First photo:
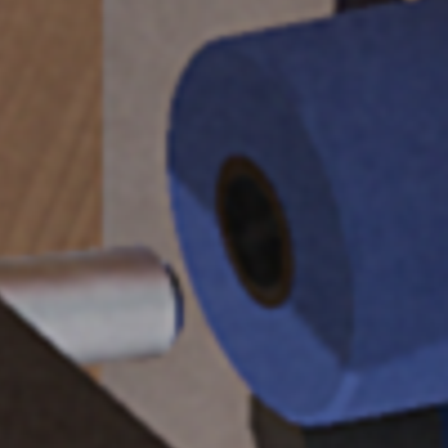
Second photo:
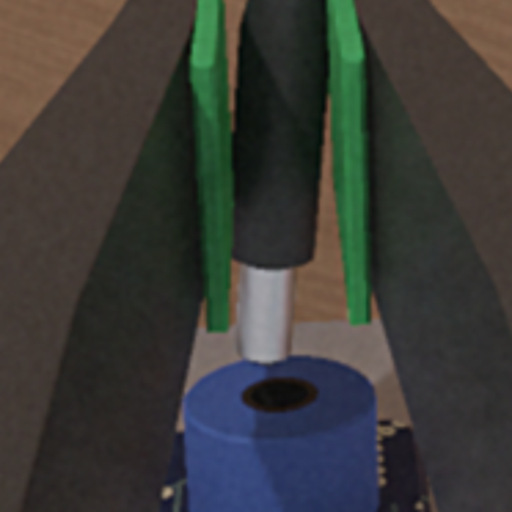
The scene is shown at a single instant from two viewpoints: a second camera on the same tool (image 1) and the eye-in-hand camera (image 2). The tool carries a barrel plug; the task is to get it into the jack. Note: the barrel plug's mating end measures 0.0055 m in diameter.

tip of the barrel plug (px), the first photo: (165, 299)
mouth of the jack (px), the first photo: (254, 231)
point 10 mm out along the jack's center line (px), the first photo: (44, 271)
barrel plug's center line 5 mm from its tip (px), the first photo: (59, 310)
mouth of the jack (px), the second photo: (279, 394)
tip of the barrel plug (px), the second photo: (262, 357)
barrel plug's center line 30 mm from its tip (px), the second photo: (283, 60)
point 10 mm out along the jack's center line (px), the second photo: (275, 301)
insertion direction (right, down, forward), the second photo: [0.01, 0.95, 0.30]
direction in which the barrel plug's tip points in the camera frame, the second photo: [-0.10, 0.95, 0.29]
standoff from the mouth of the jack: 5.2 mm
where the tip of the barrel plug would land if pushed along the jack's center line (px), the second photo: (264, 405)
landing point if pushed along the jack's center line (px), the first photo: (275, 279)
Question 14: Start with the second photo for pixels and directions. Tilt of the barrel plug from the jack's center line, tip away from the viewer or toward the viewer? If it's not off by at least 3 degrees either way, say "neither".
neither
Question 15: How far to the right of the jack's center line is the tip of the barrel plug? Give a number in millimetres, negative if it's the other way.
-1.5
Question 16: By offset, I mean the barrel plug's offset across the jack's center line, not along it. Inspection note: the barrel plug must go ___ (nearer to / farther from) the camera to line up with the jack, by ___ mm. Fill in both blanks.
Farther from, 2.1 mm
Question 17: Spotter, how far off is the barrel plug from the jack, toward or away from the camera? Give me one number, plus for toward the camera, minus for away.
+2.1 mm
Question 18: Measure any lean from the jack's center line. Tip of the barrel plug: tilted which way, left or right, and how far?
6° to the left
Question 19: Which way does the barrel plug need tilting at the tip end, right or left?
Right
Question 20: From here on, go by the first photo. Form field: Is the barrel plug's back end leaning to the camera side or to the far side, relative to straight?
The back end leans 3° to the camera side.
